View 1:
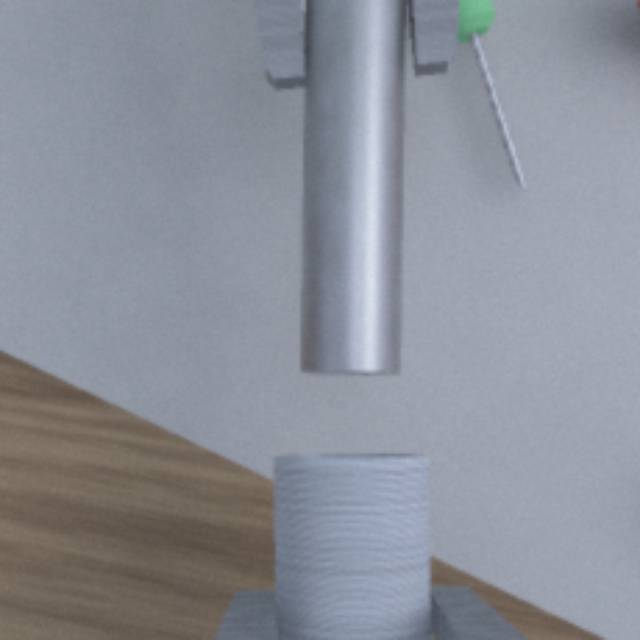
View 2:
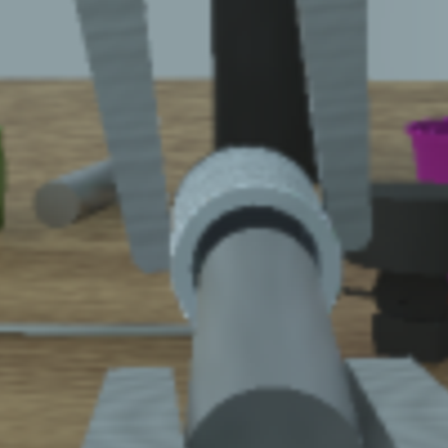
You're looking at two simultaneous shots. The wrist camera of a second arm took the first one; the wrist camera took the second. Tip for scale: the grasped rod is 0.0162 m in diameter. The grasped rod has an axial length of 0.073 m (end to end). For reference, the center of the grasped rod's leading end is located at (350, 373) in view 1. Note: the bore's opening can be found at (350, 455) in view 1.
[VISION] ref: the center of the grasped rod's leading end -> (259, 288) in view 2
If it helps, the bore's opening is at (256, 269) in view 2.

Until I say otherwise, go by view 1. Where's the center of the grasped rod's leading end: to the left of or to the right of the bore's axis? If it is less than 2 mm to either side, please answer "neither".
neither
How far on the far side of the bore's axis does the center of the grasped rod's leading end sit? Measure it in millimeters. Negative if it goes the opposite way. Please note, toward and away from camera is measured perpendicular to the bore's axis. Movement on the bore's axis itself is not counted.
-0.5
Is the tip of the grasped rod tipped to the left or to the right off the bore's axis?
Left
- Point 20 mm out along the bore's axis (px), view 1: (348, 332)
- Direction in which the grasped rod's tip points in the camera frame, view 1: [-0.02, 1.00, -0.02]
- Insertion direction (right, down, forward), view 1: [0.01, 1.00, -0.04]
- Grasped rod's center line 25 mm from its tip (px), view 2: (263, 336)
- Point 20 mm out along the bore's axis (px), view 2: (263, 304)
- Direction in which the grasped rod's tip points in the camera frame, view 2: [0.09, -0.06, 0.99]
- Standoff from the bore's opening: 13.4 mm
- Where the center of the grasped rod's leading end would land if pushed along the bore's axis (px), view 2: (254, 265)
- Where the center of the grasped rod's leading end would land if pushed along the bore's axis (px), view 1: (351, 455)
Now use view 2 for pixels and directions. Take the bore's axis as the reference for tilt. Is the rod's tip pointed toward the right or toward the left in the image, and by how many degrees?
Toward the right, 2°
